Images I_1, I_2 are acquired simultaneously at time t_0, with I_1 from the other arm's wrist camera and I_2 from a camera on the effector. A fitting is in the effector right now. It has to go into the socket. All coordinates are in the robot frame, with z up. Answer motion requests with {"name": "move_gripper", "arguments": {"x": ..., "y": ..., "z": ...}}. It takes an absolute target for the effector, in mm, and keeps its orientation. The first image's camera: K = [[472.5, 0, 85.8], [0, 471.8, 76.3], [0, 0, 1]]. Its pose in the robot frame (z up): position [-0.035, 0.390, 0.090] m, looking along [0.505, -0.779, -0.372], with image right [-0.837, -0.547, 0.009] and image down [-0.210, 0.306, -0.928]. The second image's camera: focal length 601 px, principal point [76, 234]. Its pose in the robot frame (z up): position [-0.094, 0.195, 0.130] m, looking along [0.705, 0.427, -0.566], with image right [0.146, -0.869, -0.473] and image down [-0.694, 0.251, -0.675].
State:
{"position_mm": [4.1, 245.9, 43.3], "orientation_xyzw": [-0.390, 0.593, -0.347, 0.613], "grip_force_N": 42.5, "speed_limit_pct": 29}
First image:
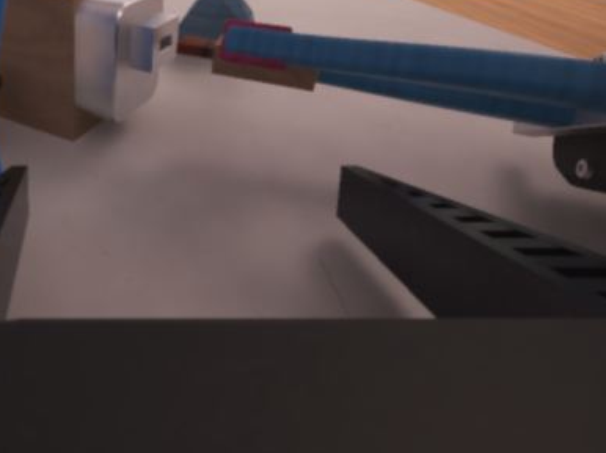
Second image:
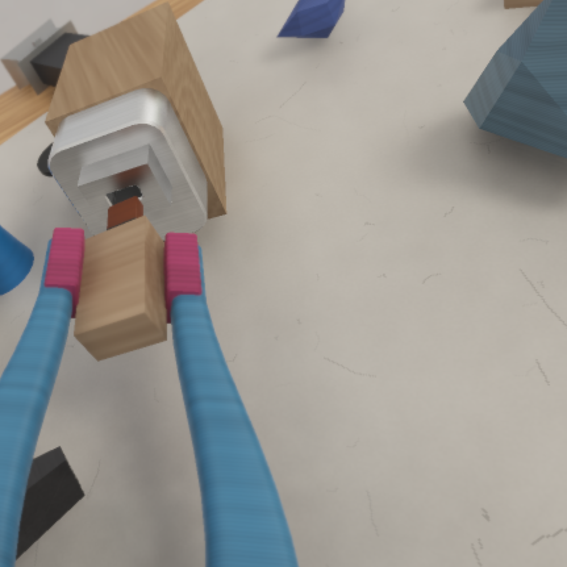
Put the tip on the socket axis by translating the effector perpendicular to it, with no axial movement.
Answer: {"name": "move_gripper", "arguments": {"x": 4.1, "y": 246.9, "z": 43.0}}
